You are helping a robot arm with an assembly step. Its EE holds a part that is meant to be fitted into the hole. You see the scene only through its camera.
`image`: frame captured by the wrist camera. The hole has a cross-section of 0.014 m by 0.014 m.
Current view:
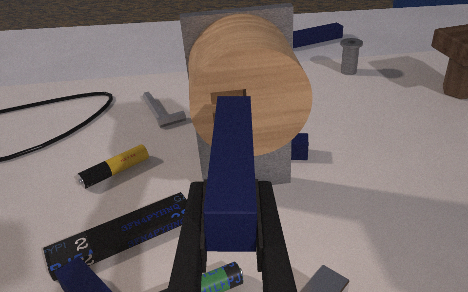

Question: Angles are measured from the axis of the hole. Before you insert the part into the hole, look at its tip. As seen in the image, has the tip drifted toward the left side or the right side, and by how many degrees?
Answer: The right side, 5 degrees
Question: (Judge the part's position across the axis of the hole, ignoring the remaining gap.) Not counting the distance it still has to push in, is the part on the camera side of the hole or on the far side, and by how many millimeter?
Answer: On the camera side, 2.4 mm.
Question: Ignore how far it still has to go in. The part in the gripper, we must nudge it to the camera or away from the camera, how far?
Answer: Away from the camera, 2.4 mm.
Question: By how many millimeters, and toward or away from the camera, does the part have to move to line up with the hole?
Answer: 2.4 mm away from the camera.
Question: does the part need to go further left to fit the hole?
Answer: yes
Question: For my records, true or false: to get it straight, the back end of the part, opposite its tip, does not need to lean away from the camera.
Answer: False
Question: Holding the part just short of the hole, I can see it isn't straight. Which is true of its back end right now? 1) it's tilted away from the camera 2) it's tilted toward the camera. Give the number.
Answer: 2
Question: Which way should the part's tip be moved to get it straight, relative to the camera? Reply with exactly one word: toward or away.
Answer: toward
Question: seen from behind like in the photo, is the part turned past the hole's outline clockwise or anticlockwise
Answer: clockwise
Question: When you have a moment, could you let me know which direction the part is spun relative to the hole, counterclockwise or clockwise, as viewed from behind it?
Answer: Clockwise
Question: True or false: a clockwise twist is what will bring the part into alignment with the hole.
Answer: False
